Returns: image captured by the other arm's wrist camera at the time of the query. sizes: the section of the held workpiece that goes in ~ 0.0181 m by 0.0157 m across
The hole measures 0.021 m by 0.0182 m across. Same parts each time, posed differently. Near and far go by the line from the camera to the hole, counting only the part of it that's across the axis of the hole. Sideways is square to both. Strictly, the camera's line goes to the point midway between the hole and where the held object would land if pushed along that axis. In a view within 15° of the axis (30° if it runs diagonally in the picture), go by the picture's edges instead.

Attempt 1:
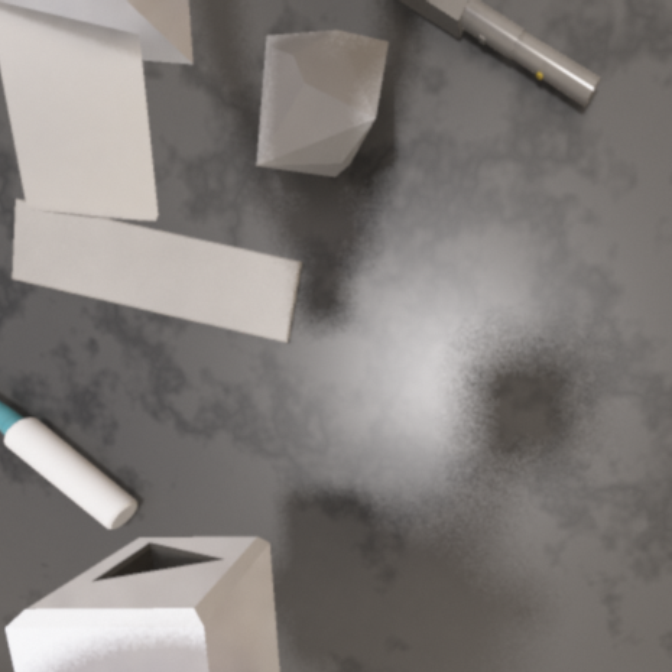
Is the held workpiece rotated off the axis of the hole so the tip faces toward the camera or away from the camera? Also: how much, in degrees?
11° away

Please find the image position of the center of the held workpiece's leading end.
x=93, y=216

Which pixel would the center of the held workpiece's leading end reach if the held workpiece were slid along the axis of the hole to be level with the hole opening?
x=144, y=569

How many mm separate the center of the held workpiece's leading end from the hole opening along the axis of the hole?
61.2 mm

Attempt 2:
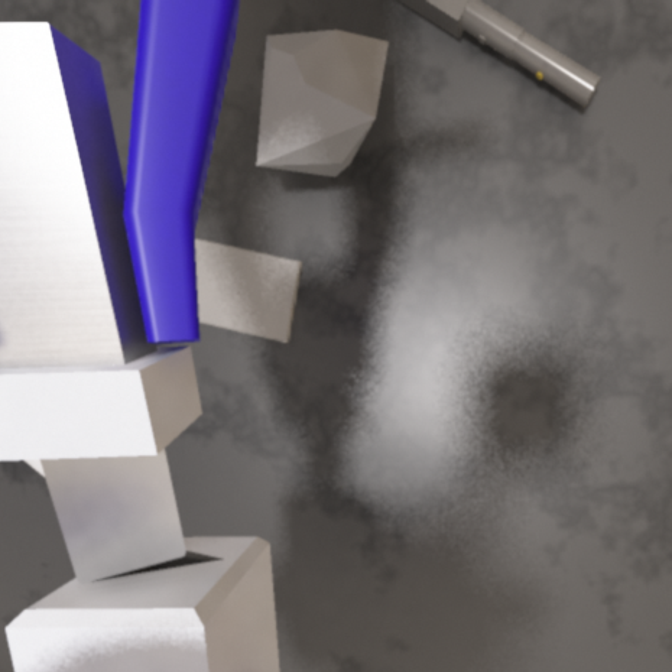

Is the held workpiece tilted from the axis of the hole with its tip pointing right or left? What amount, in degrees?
5° right

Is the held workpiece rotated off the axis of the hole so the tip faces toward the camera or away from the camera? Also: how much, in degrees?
9° away

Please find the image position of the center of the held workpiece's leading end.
x=130, y=558

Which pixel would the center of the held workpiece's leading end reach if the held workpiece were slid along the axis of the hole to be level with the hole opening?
x=132, y=573

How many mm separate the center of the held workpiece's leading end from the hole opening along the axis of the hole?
3.0 mm

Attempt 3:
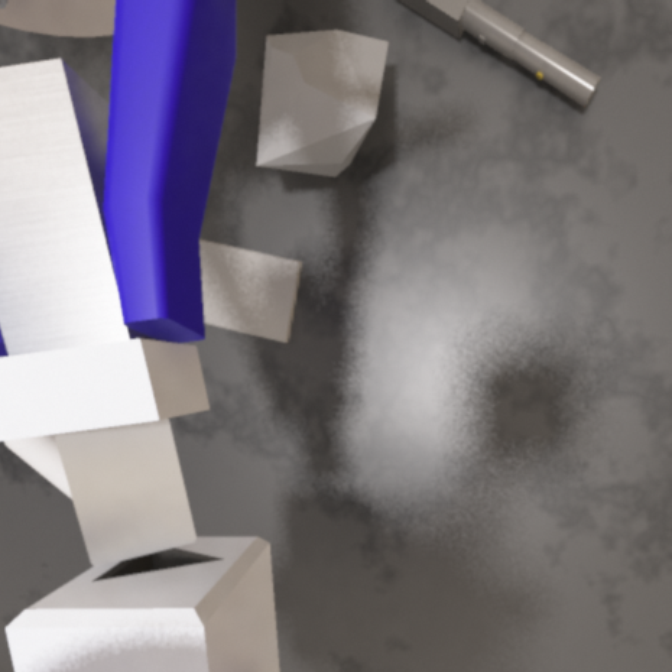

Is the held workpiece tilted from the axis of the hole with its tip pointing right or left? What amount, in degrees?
6° right

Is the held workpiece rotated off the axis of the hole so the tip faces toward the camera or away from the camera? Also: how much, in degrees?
3° toward

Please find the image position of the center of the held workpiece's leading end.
x=144, y=548

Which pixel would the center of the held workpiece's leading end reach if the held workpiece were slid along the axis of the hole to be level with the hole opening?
x=146, y=567

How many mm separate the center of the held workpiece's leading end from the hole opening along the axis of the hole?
3.9 mm

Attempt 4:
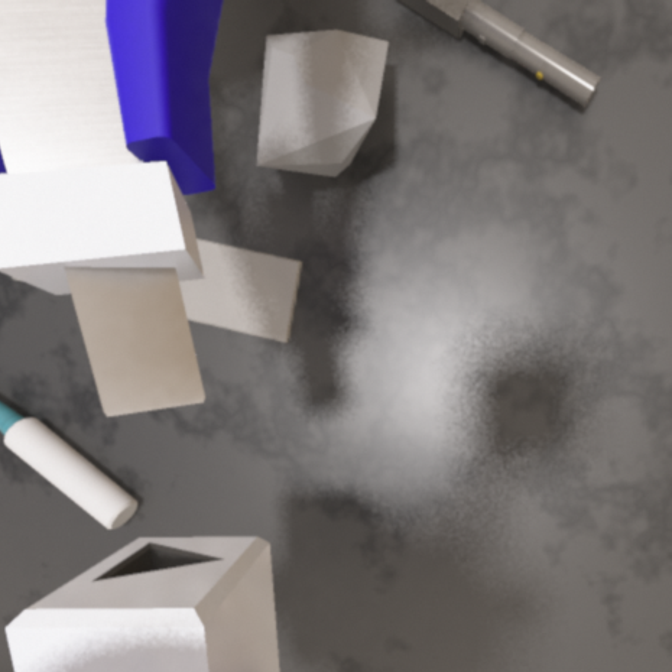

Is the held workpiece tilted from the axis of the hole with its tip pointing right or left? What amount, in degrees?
7° right

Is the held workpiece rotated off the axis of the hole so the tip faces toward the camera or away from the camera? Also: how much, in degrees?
3° toward

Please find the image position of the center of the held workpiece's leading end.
x=149, y=410

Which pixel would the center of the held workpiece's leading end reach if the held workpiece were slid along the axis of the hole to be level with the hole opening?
x=168, y=559

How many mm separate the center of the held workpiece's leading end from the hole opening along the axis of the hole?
29.7 mm
